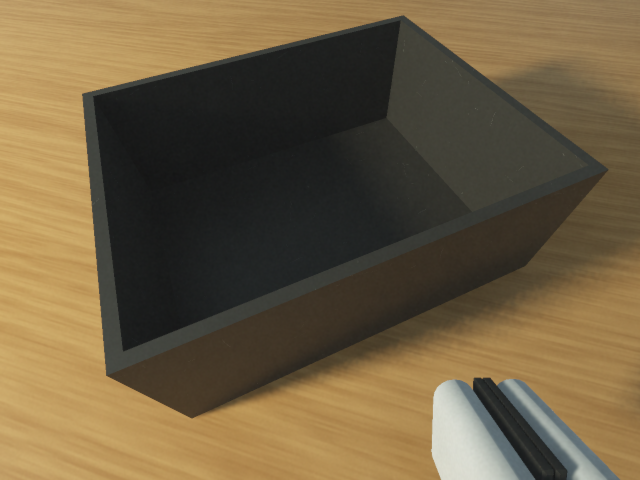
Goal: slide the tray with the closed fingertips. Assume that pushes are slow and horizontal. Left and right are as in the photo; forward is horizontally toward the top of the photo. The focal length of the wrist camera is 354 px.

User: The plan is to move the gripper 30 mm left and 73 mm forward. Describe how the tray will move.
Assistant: It slides along with almost no turn.
